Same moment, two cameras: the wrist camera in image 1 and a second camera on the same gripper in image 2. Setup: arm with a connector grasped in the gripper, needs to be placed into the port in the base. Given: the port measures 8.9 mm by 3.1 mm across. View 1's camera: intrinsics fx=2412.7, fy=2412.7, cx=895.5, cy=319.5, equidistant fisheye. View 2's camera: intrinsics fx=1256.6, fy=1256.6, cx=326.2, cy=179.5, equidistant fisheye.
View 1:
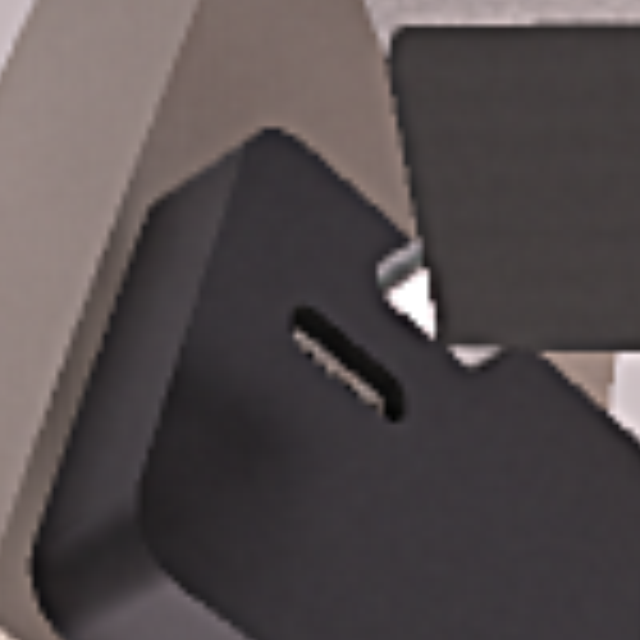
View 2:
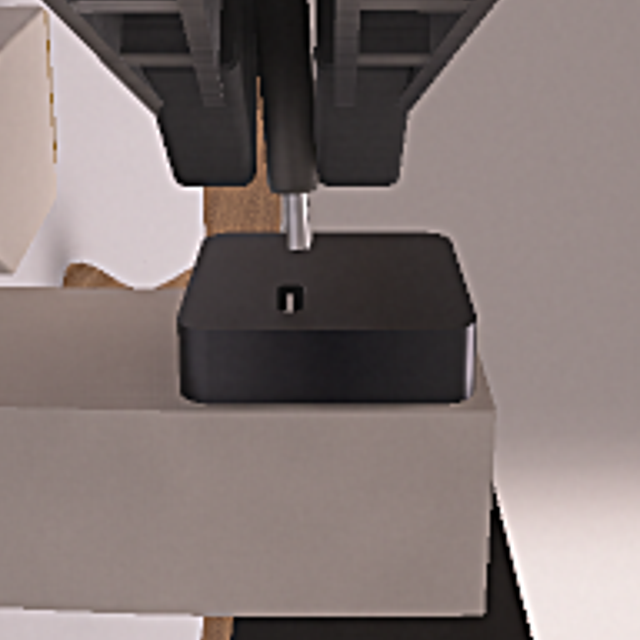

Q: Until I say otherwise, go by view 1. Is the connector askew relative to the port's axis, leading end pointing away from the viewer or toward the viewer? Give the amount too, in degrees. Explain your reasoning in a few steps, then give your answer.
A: Leading end at (429, 319)
10 mm back along its center line: (573, 225)
If it were straight, that would be at (574, 236)
The difference has a component of 4.8 px away from the viewer
At about 10.29 px/mm, that's 4.8 / 10.29 = 0.5 mm
Its back end leans asin(0.5 / 10) = 3° that way, so its leading end points toward the viewer
Answer: 3° toward
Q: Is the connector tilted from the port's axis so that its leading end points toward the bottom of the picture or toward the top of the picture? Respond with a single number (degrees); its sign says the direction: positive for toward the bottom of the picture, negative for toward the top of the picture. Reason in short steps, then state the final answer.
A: Leading end at (429, 319)
10 mm back along its center line: (573, 225)
If it were straight, that would be at (574, 236)
The difference has a component of 9.4 px toward the top of the picture
At about 20.26 px/mm, that's 9.4 / 20.26 = 0.5 mm
Its back end leans asin(0.5 / 10) = 3° that way, so its leading end points toward the bottom of the picture
Answer: 3
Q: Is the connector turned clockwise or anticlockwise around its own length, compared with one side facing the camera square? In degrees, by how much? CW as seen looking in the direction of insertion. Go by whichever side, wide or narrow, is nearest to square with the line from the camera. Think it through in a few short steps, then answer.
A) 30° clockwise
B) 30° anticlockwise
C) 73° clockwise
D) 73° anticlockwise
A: Across its leading end, its midline runs from (373, 271) to (483, 365)
Square to the camera, that would run from (386, 252) to (472, 386)
So it's rolled about 30° anticlockwise
Answer: B
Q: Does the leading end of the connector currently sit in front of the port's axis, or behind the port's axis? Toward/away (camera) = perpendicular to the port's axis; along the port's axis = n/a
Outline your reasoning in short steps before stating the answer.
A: View 1: leading end at (429, 319), port at (350, 363)
View 2: leading end at (299, 240), port at (289, 297)
Let g be the gap along the axis, d the offset away from view 1's camera, and s the offset downward in view 1
s ≈ 0.1 mm
In view 1 it looks 4.7 mm out along the axis: 0.8 g + 0.6 d = 4.7
In view 2 it looks 1.1 mm across the axis (right is positive): -0.83 d + 0.55 s = 1.1
Solving: g = 6.8 mm, d = -1.3 mm
Answer: in front
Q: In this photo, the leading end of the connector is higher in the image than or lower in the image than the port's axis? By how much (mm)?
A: 0.1 mm lower
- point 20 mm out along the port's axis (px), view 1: (634, 200)
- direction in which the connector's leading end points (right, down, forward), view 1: [-0.80, 0.46, 0.38]
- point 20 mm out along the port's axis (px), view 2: (288, 119)
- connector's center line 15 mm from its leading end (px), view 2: (289, 104)
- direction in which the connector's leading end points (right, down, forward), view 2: [0.06, 0.97, 0.25]
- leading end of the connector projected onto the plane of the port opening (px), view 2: (299, 299)
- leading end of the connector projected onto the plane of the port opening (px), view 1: (337, 372)
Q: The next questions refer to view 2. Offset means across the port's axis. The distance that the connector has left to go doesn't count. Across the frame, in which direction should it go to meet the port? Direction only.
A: left
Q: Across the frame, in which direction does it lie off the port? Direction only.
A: right
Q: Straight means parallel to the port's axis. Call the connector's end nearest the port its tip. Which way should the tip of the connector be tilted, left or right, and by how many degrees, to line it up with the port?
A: Left, 4 degrees
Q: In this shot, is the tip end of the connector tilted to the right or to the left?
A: It's tilted to the right.
